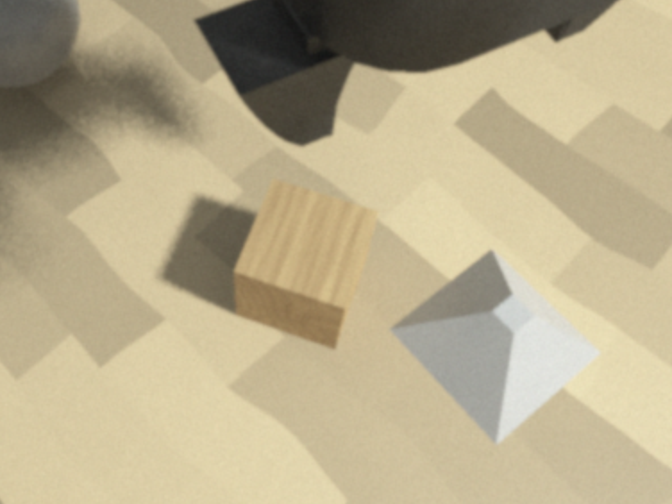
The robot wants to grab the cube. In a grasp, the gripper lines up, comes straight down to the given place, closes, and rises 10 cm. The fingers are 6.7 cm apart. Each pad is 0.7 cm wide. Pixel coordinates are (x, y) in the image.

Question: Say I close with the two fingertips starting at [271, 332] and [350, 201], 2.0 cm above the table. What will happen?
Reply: It's held firmly, and lifts cleanly.
